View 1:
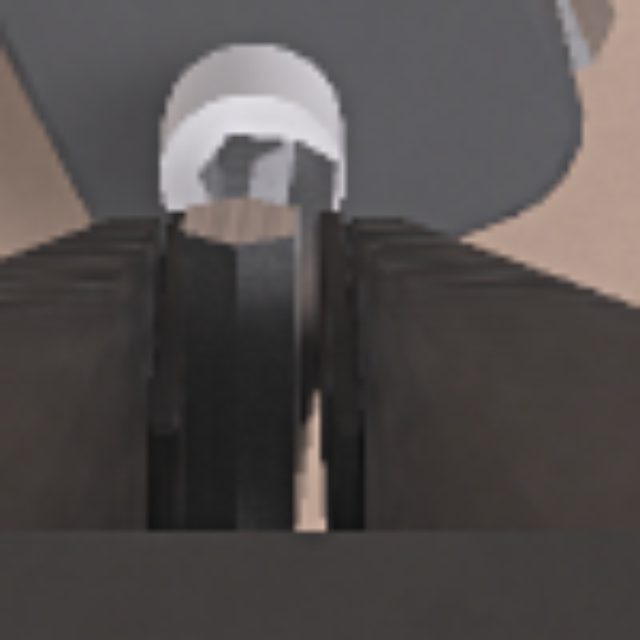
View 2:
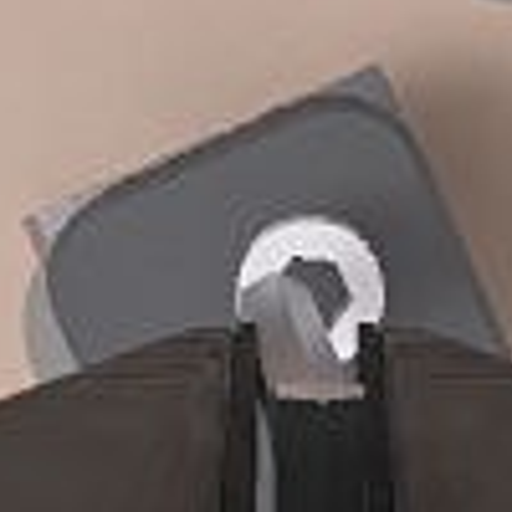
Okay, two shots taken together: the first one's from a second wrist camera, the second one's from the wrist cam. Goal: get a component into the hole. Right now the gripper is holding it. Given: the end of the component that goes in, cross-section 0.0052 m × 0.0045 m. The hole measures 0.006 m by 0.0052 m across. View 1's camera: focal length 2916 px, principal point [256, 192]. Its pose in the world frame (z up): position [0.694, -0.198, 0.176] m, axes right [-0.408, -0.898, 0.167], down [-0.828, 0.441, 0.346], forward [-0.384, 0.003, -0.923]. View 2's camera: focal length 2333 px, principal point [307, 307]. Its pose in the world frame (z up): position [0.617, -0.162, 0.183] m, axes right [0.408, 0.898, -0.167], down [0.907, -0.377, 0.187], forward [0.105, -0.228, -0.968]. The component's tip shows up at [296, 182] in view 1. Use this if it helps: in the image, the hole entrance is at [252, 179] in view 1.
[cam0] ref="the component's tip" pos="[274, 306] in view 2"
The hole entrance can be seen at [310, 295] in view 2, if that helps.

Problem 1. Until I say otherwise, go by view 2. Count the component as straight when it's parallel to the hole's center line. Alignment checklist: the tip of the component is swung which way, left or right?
left
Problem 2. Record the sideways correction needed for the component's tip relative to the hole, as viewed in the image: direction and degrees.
Right, 4°
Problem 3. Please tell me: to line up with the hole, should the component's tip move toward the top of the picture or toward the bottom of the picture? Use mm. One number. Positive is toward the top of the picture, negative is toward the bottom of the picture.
1
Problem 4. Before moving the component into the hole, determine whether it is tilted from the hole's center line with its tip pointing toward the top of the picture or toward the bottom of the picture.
up
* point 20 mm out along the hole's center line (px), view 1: [248, 350]
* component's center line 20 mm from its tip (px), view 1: [272, 333]
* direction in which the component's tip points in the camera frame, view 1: [0.07, -0.37, 0.93]
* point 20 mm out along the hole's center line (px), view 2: [313, 331]
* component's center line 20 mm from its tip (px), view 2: [293, 364]
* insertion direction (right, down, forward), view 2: [-0.01, -0.11, 0.99]
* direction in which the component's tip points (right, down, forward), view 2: [-0.07, -0.17, 0.98]
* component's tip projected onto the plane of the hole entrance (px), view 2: [274, 304]
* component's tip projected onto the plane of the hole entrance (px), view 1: [296, 169]
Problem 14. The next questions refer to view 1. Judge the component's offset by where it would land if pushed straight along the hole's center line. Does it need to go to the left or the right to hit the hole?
left
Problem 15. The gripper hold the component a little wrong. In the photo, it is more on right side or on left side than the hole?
Right side
